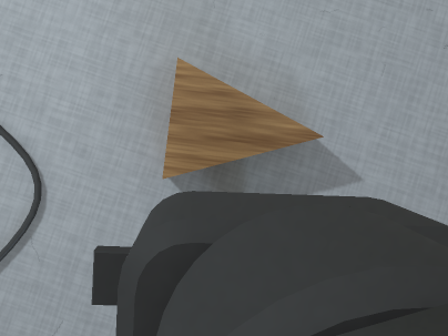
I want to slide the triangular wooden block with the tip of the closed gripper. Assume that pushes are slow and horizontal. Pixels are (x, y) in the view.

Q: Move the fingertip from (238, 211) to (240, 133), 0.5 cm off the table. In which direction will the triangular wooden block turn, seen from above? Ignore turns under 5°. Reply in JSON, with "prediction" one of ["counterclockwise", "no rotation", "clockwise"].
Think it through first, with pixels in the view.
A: In the view, it goes mostly up.
The center of mass is at (220, 124).
The push's line passes right of the center of mass.
Pushing up, right of the center of mass, turns it counterclockwise.
Answer: {"prediction": "counterclockwise"}
